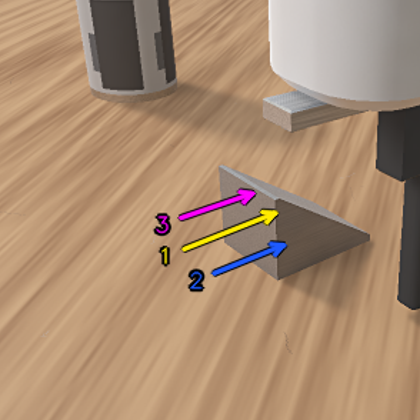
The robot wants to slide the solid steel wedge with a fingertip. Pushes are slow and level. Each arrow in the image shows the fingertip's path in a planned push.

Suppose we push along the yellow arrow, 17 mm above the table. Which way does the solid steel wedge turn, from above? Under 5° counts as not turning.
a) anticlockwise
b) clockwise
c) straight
c
